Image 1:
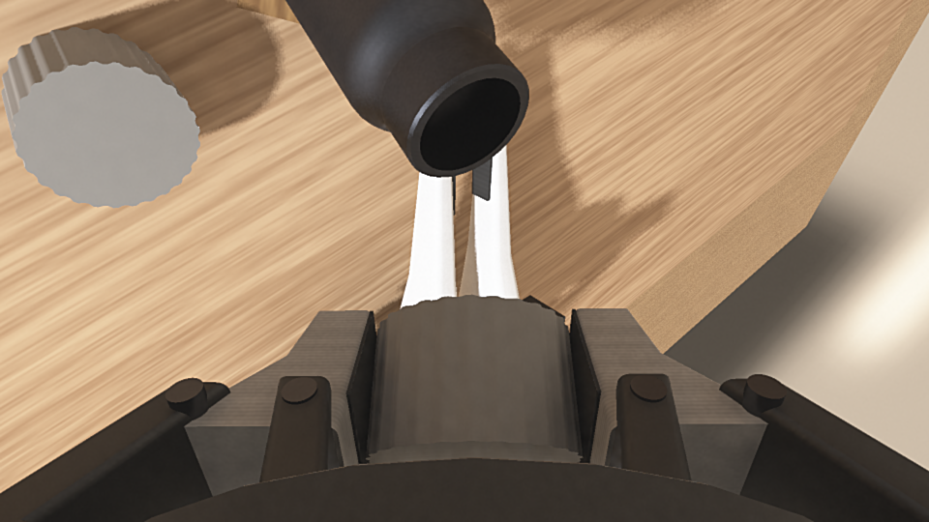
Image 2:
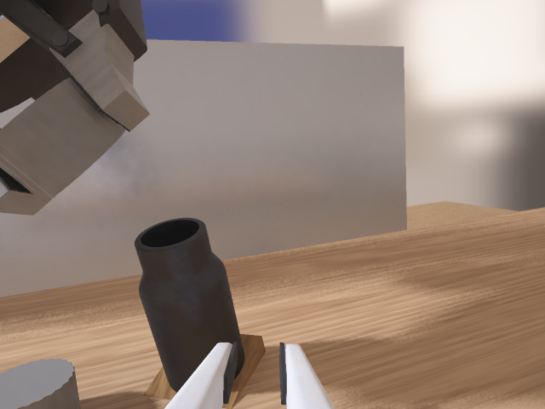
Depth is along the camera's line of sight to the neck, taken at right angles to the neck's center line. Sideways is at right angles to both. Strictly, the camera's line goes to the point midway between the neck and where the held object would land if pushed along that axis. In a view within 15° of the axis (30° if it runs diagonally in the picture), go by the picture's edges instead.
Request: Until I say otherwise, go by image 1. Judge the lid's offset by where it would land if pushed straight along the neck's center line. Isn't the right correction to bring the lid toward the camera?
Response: Yes

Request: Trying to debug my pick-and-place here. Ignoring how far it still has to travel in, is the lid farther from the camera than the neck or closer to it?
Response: Farther

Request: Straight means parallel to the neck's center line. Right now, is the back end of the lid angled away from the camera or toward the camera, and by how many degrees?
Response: Toward the camera, 11 degrees

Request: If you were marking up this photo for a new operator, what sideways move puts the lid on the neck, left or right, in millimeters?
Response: Right, 22.1 mm

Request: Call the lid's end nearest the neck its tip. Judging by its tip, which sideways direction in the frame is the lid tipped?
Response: Right
